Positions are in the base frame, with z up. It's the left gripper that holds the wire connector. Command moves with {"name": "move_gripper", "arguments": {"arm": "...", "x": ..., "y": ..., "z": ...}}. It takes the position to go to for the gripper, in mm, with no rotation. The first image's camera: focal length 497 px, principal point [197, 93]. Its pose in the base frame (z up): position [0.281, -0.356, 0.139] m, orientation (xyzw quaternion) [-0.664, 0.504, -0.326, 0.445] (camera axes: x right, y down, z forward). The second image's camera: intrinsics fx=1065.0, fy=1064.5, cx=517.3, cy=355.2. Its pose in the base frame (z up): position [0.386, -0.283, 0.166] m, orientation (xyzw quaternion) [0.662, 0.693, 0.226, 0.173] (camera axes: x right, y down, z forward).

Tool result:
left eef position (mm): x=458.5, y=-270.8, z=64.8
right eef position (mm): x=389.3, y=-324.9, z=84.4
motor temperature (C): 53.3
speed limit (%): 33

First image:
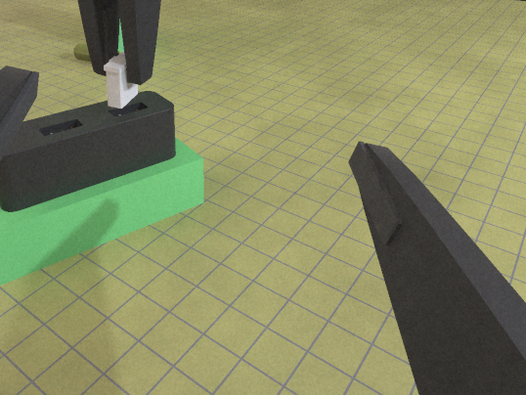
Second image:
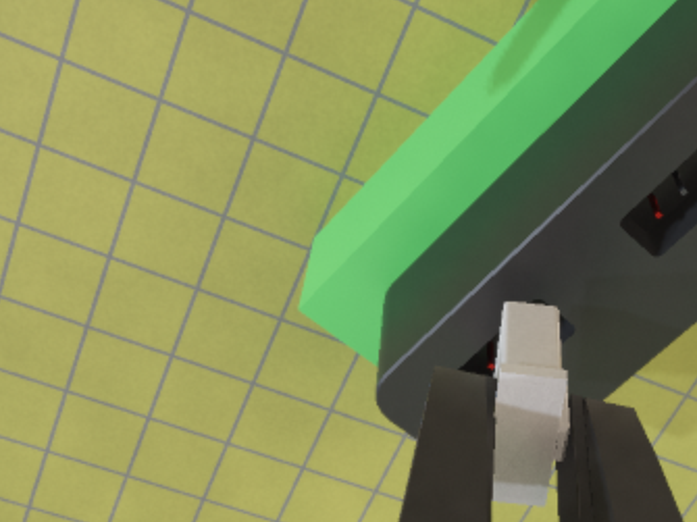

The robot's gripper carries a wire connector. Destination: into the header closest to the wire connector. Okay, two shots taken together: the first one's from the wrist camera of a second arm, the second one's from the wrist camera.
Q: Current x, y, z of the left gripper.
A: x=458.5, y=-270.8, z=64.8
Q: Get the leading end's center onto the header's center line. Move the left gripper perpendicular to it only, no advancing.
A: {"name": "move_gripper", "arguments": {"arm": "left", "x": 461.4, "y": -271.5, "z": 64.8}}
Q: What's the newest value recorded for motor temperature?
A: 53.3 C
